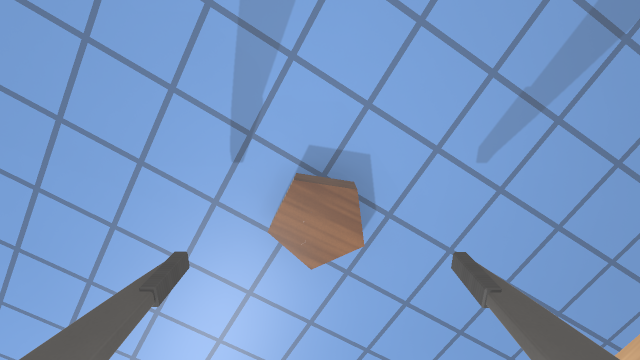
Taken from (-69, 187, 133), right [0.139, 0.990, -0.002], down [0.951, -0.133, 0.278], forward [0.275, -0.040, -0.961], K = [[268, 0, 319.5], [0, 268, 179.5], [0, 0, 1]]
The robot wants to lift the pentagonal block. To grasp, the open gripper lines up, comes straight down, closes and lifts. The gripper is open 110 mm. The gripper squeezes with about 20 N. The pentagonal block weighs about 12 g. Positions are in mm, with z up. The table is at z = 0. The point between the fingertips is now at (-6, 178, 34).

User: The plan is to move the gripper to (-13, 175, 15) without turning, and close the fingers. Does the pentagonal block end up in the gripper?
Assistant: No

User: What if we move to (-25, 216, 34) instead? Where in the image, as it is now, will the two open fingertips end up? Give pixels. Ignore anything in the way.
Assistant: (270, 207) and (549, 208)

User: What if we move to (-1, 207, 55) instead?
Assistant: (246, 295) and (565, 296)

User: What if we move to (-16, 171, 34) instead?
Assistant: (165, 240) and (434, 241)
